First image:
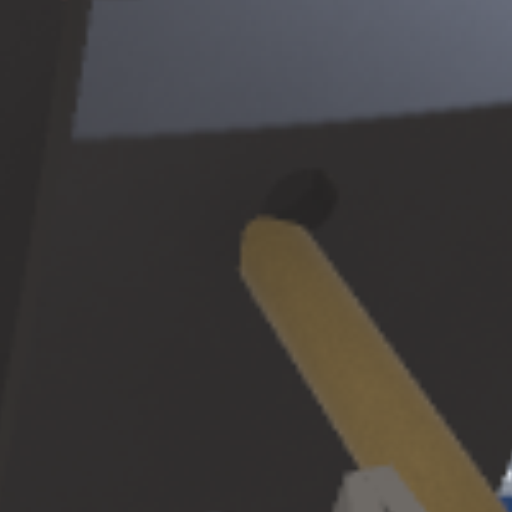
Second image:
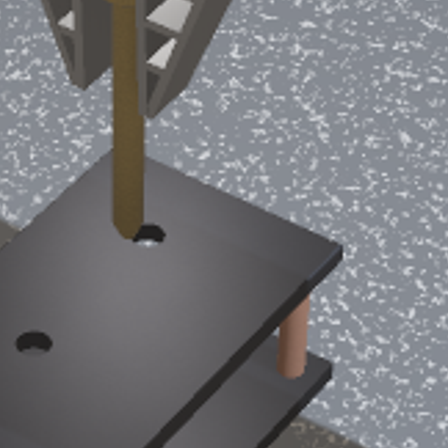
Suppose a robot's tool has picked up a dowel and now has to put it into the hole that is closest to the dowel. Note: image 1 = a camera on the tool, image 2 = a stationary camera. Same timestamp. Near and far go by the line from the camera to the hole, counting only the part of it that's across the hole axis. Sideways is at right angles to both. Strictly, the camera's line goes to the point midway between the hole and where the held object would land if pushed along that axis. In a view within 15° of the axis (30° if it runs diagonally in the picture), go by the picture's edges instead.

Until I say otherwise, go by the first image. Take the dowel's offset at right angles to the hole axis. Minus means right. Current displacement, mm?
3 mm
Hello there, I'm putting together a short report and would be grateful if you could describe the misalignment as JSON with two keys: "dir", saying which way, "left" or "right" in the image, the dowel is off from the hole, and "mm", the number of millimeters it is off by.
{"dir": "left", "mm": 3}
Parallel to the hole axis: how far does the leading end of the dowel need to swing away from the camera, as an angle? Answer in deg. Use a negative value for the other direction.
-1
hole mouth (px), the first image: (299, 204)
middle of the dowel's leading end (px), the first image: (259, 231)
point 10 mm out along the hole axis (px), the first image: (358, 280)
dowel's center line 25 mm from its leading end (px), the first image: (405, 451)
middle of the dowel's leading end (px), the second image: (127, 234)
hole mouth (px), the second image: (147, 235)
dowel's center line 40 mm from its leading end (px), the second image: (129, 49)
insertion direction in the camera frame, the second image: [-0.04, 0.77, 0.63]
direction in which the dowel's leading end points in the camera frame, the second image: [-0.03, 0.78, 0.63]
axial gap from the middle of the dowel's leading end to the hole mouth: 0 mm
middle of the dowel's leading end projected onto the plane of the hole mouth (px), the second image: (127, 234)
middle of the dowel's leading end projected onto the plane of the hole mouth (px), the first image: (258, 230)
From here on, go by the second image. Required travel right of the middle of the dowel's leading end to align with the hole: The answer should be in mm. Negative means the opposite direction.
3
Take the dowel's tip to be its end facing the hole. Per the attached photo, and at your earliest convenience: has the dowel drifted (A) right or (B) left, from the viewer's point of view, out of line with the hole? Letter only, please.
B
